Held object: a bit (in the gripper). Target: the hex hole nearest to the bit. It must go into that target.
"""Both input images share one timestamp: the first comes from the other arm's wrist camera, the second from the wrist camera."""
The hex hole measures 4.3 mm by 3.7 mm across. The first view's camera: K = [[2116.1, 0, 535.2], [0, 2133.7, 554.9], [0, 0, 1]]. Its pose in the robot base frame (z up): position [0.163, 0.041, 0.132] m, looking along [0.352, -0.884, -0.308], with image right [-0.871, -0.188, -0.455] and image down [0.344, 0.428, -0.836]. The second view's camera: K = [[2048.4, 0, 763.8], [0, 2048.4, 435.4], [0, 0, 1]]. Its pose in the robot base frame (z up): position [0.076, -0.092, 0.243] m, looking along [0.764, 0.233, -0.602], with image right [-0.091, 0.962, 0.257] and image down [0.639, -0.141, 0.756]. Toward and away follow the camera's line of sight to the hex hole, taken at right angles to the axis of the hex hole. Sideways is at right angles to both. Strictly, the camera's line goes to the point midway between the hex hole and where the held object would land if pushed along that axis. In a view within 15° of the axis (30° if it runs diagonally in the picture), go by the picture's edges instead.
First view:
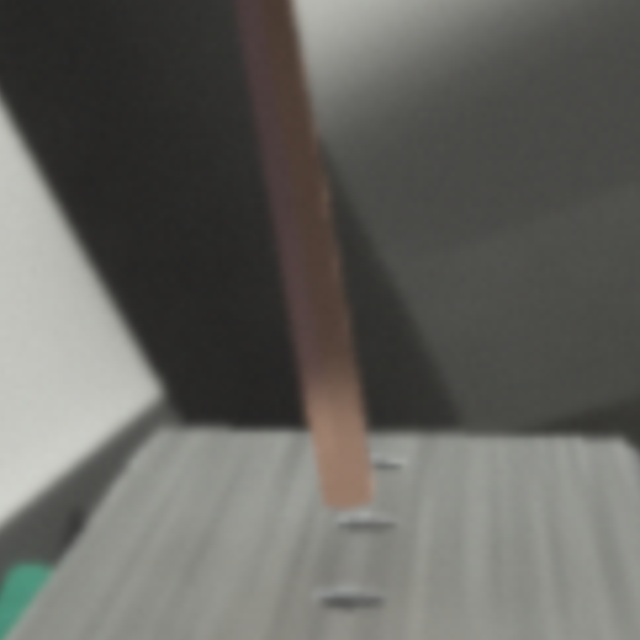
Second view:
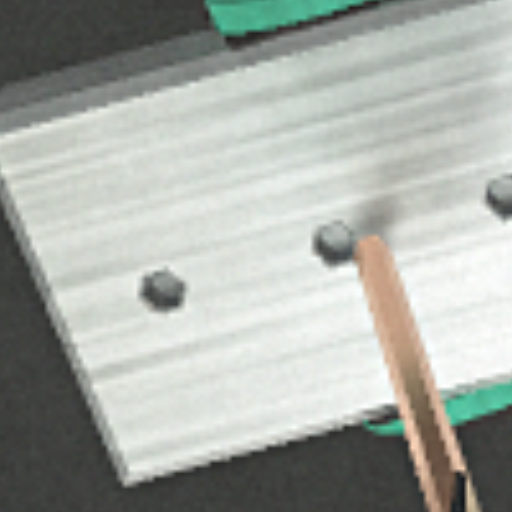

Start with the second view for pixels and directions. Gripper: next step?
Swing the bit's rear end 13 deg left, pivoting on its leading end. Turn it 3 deg counterclockwise, as seen from its rear end. Shift the bit 3.5 mm left and 1.5 mm away from the camera. Then push it straight in.
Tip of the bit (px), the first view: (350, 499)
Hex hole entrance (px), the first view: (365, 522)
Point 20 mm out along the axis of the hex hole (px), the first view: (367, 217)
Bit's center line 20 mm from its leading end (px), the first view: (299, 198)
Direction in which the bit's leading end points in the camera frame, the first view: [0.12, 0.90, 0.43]
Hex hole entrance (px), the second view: (335, 245)
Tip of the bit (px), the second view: (371, 250)
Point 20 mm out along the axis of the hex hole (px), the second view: (311, 315)
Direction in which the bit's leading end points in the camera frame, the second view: [-0.29, -0.48, 0.83]
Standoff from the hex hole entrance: 2.4 mm
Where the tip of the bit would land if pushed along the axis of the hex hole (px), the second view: (373, 243)
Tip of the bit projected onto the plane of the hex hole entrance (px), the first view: (350, 535)

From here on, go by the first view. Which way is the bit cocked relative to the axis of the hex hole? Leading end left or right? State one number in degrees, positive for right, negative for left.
9

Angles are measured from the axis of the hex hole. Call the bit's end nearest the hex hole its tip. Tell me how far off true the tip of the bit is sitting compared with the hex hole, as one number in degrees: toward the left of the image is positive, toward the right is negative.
-9°
